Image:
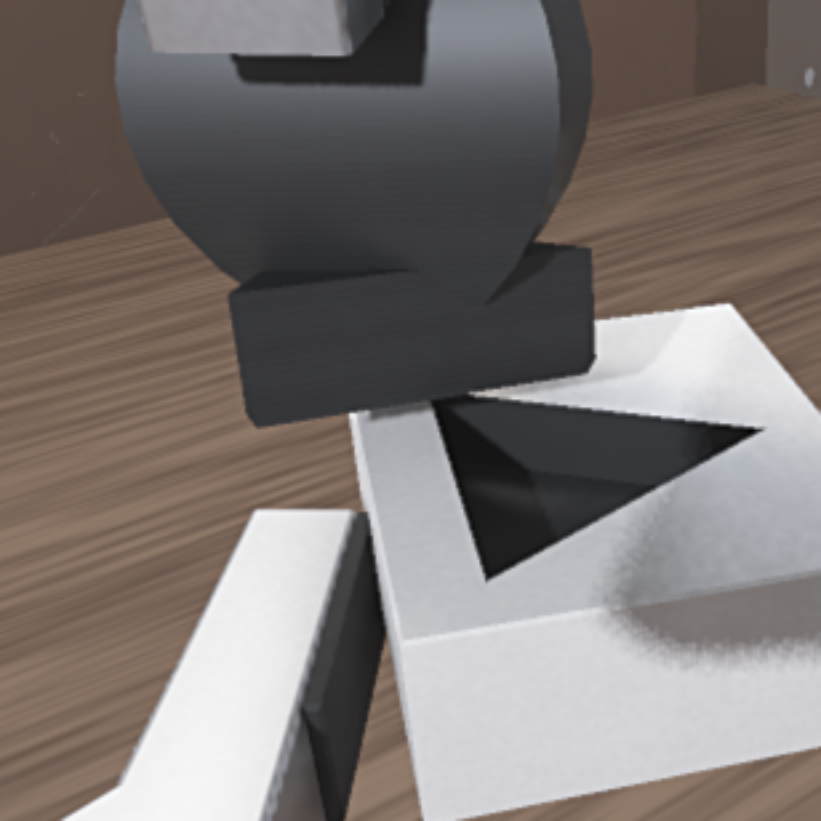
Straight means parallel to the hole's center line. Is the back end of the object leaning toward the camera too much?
No

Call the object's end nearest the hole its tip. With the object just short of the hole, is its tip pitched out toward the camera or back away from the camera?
Out toward the camera

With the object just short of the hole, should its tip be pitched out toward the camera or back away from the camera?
Back away from the camera

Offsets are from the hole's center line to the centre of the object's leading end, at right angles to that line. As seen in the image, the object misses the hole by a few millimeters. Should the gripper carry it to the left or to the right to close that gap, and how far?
To the right, 11 mm

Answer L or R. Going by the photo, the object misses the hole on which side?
L

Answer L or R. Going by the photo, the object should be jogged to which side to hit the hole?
R

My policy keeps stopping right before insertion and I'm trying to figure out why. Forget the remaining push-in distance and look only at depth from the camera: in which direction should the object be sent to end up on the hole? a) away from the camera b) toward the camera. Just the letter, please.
b

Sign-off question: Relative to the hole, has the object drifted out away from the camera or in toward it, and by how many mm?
Out away from the camera, 6 mm

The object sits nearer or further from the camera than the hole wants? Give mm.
Further, 6 mm.
